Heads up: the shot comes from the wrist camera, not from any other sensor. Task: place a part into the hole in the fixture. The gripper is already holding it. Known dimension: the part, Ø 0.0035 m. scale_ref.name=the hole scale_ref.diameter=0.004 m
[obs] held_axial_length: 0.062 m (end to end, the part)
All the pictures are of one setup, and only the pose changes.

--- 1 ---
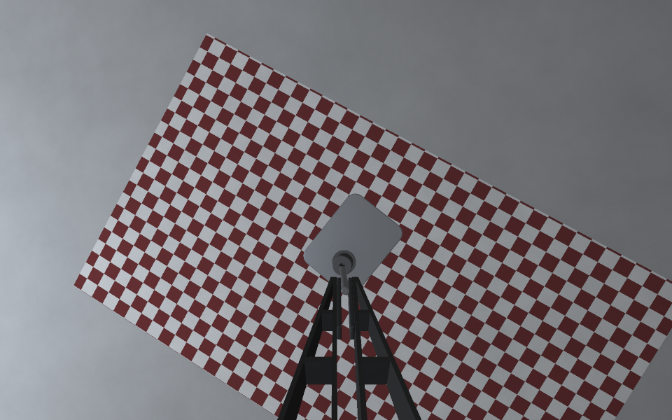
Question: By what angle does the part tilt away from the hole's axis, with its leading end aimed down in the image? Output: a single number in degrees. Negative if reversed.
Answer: 0

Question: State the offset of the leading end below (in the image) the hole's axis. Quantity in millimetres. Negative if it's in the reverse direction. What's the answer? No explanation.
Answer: -2.6

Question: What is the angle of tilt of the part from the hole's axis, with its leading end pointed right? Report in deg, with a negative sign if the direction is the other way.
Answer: -6

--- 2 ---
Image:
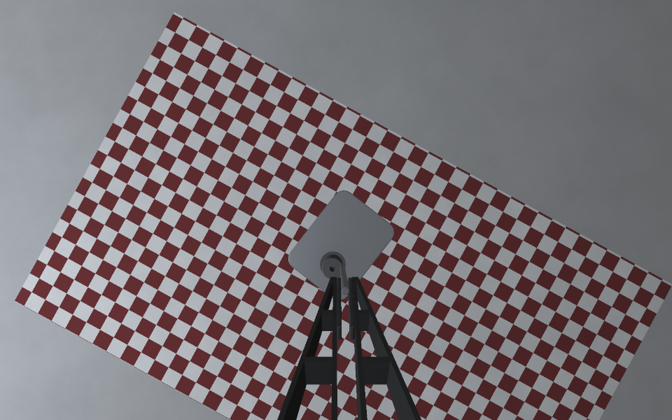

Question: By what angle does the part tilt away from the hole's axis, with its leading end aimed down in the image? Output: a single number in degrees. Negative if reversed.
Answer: 0

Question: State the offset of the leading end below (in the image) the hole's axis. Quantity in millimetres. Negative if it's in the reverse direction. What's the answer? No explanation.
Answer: -1.6

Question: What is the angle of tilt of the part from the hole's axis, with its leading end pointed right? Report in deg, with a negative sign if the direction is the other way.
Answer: 0

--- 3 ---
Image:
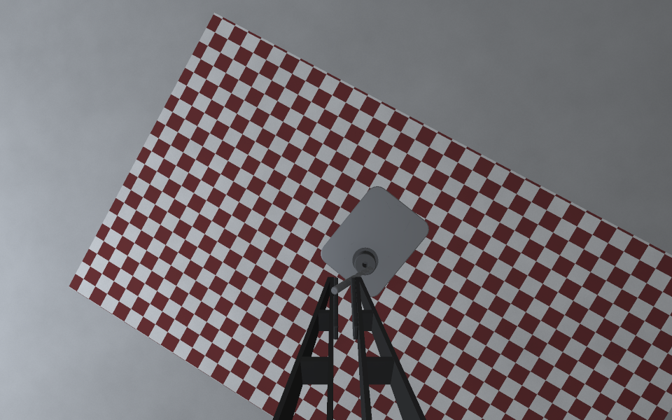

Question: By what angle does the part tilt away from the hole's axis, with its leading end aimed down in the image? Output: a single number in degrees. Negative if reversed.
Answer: 0

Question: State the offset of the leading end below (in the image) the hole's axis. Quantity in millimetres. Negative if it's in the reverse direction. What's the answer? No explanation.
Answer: 1.0

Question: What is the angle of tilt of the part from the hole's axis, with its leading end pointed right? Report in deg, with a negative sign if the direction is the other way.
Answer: 16

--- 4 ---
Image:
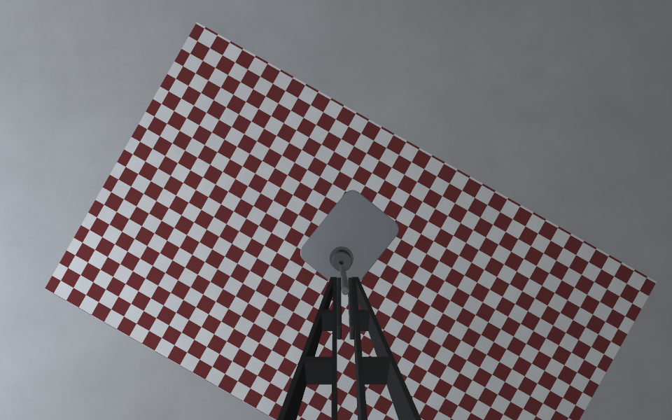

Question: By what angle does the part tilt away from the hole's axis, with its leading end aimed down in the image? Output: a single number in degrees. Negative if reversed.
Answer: 0

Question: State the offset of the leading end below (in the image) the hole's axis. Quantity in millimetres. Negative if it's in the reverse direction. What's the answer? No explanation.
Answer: 0.0

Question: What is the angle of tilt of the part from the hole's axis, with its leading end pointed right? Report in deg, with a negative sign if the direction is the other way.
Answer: 0

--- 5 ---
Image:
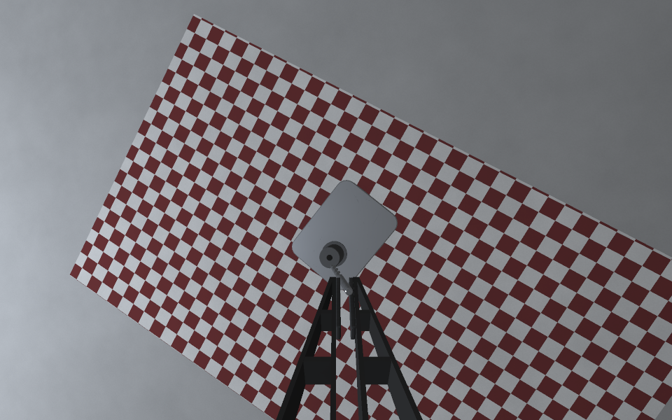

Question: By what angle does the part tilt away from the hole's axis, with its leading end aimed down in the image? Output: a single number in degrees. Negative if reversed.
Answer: 0

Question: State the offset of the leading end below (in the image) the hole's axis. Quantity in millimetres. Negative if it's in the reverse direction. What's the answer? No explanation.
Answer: 4.6

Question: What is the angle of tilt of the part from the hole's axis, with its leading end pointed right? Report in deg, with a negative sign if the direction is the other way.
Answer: -17
